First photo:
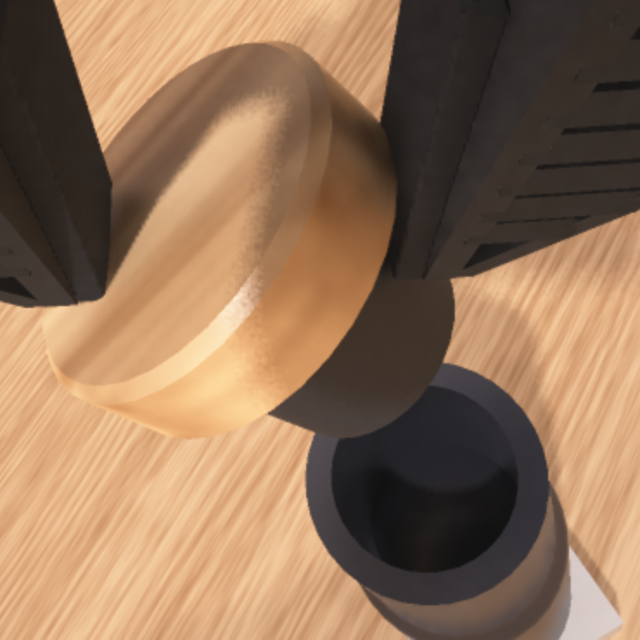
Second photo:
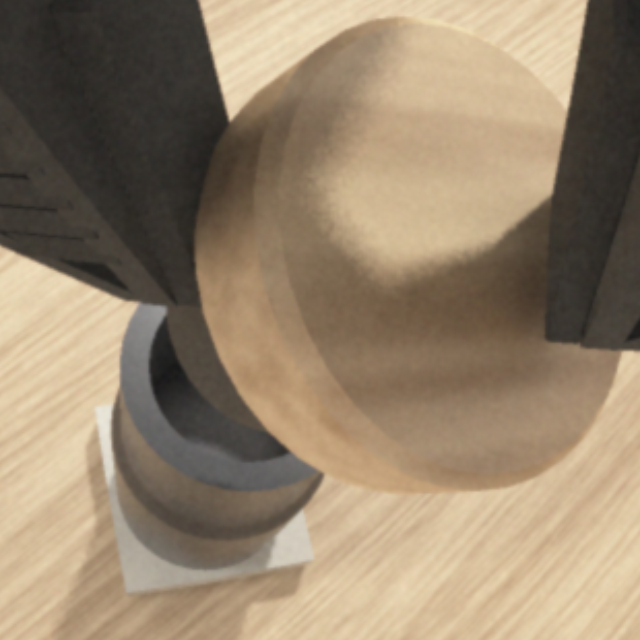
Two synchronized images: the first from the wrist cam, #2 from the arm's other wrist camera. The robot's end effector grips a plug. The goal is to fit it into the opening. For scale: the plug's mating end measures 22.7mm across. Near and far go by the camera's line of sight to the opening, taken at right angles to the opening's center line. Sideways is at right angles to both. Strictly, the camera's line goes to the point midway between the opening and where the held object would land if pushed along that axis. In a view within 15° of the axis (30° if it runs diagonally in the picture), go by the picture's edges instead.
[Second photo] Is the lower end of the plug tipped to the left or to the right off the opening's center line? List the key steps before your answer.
Lower end at (278,310)
20 mm back along its center line: (425,258)
If it were straight, that would be at (324,199)
The difference has a component of 117.6 px to the right
At about 14.83 px/mm, that's 117.6 / 14.83 = 7.9 mm
Its tail end leans asin(7.9 / 20) = 23° that way, so its lower end points to the left
Answer: left

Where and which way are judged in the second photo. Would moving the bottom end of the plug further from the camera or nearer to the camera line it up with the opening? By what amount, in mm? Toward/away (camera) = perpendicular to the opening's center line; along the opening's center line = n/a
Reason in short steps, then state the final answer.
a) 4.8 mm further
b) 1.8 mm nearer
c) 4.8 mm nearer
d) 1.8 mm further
The second photo: lower end at (278,310), opening at (245,367)
The first photo: lower end at (358,330), opening at (420,472)
Let g be the gap along the axis, d the offset away from the second photo's camera, and s the offset to the right in the second photo
s ≈ 1.0 mm
In the second photo it looks 5.6 mm out along the axis: 0.33 g + 0.94 d - 0.01 s = 5.6
In the first photo it looks 14.0 mm out along the axis: 0.31 g - 0.84 d + 0.45 s = 14.0
Solving: g = 30.7 mm, d = -4.8 mm
Answer: a

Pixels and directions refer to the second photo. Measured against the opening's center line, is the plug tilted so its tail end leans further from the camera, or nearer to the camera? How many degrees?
nearer, 1 degree
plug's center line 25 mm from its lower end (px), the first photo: (168,206)
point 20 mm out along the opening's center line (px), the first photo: (390,417)
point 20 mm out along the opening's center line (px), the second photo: (269,304)
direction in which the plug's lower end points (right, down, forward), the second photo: [-0.61, 0.23, 0.76]
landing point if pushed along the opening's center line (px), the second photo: (239,407)
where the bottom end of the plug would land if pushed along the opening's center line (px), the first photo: (412,434)
